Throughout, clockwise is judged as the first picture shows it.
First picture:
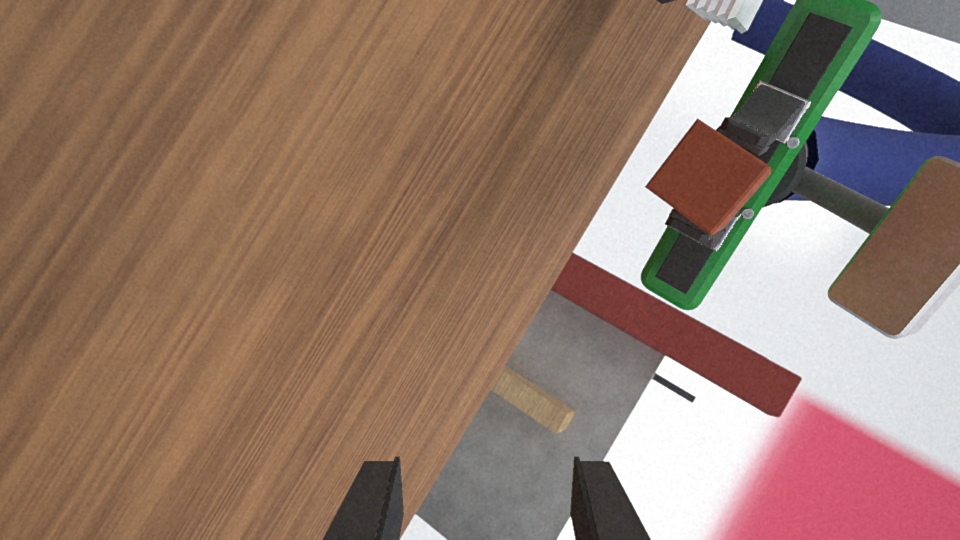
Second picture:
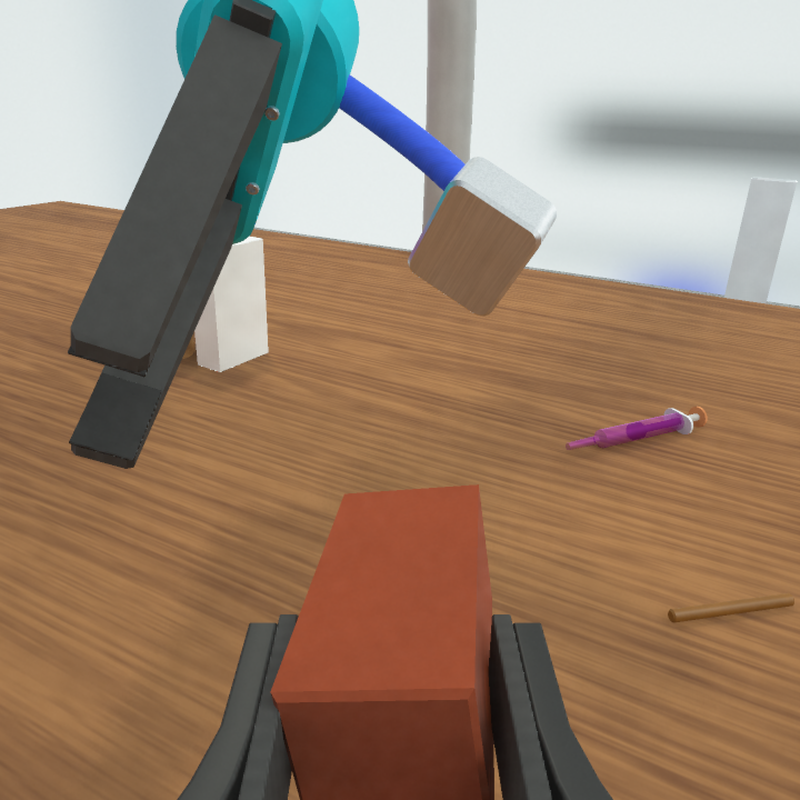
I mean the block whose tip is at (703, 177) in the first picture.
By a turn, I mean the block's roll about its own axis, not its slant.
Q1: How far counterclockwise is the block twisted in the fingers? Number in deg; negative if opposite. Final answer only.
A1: -8
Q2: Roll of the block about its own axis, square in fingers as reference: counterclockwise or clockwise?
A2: clockwise
